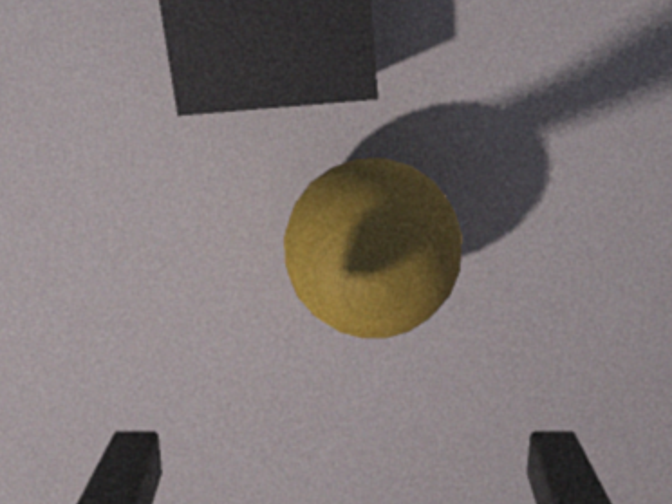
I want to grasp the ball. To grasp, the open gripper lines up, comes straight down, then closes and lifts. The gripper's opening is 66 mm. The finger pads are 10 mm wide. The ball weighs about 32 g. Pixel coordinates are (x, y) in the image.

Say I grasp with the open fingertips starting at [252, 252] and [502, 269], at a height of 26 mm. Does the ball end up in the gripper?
Yes.
